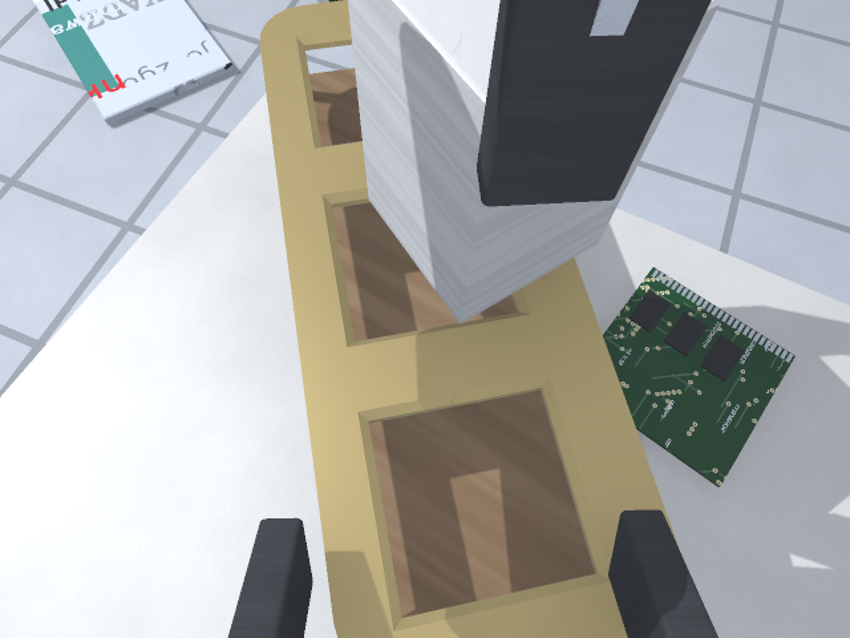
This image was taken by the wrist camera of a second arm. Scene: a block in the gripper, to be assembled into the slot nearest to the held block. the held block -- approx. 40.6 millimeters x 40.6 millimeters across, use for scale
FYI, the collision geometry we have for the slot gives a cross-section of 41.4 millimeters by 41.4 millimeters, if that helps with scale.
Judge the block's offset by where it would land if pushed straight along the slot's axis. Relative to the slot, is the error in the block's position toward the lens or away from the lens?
Away from the lens
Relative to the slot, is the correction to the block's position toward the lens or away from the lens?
Toward the lens
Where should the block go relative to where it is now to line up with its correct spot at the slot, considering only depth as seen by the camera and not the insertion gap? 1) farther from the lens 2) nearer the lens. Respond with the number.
2
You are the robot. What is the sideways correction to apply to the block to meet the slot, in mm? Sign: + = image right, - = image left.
-14 mm
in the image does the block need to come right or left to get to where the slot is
left
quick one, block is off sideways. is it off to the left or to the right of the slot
to the right
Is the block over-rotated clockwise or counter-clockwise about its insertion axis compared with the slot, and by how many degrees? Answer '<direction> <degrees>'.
counter-clockwise 21
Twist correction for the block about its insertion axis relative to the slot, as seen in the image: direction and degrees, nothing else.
clockwise 21°
